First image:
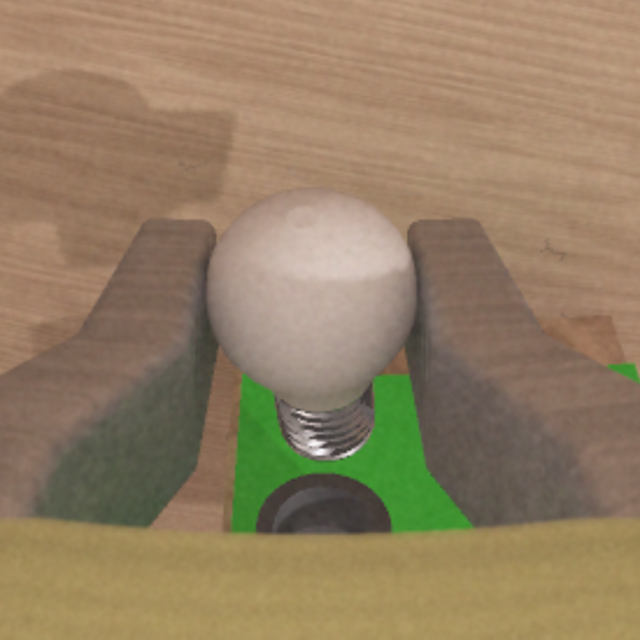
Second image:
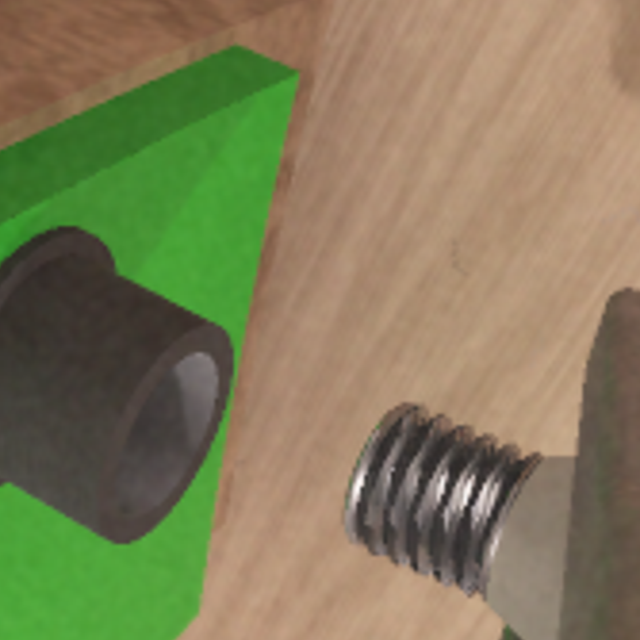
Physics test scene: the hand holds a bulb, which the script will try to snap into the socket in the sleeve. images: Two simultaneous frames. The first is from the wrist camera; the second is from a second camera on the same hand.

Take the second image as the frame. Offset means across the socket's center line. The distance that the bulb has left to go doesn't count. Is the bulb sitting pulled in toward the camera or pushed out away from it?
Pushed out away from the camera, 6.7 mm.

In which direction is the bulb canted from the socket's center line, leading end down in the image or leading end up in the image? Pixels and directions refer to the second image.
Down

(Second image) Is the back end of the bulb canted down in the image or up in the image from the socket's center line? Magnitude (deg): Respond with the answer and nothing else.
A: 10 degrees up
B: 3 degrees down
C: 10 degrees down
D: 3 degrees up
D

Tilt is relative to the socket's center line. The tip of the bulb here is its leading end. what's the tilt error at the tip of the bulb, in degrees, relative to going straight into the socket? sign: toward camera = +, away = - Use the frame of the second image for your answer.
-5°
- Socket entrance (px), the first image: [324, 527]
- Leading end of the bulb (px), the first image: [327, 424]
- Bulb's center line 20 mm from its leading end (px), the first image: [317, 342]
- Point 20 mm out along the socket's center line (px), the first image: [328, 462]
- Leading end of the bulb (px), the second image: [380, 472]
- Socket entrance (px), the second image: [168, 435]
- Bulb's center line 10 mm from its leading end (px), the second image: [481, 515]
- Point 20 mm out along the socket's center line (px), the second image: [366, 540]
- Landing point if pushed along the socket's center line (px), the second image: [222, 391]
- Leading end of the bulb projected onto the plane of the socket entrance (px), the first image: [324, 480]

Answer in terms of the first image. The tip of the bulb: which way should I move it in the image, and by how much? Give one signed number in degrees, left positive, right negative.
5°

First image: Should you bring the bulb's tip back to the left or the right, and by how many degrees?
The left, 5°
